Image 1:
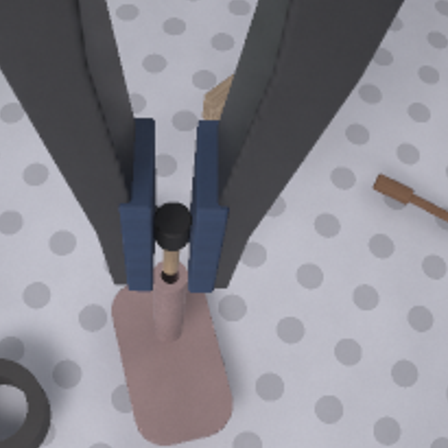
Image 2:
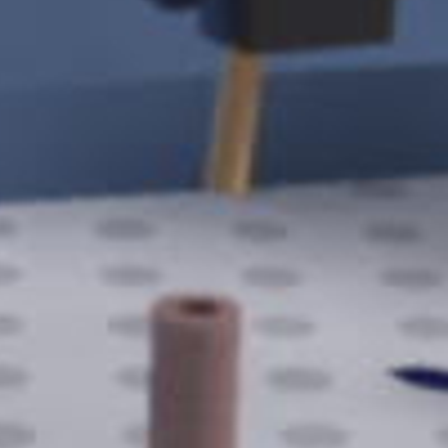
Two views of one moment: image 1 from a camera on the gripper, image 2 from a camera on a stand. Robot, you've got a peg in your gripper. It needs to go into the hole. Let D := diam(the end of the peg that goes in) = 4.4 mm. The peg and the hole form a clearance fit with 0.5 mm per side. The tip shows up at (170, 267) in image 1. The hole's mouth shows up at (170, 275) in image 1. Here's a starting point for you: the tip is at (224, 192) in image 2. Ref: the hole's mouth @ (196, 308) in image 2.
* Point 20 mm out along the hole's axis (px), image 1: (171, 247)
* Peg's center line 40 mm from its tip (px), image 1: (173, 219)
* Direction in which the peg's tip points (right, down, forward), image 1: [-0.01, 0.25, 0.97]
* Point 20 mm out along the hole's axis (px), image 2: (202, 135)
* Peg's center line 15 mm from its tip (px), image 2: (243, 59)
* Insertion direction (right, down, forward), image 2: [-0.05, 0.89, 0.45]
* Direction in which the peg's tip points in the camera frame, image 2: [-0.15, 0.91, 0.39]
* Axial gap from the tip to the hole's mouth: 13.2 mm
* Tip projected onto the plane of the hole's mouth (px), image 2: (220, 305)
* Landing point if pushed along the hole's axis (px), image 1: (169, 284)
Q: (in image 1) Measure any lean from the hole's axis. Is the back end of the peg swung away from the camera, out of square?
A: No
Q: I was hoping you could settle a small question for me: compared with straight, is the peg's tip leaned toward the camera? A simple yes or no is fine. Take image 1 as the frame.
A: No
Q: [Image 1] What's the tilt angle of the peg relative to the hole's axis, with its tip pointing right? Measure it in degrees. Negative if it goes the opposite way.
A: 0
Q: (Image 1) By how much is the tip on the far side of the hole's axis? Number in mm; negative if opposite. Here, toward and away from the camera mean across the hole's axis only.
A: -2.9
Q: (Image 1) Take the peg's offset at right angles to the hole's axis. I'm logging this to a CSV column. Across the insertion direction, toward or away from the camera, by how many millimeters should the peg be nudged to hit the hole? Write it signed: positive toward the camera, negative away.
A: -2.9
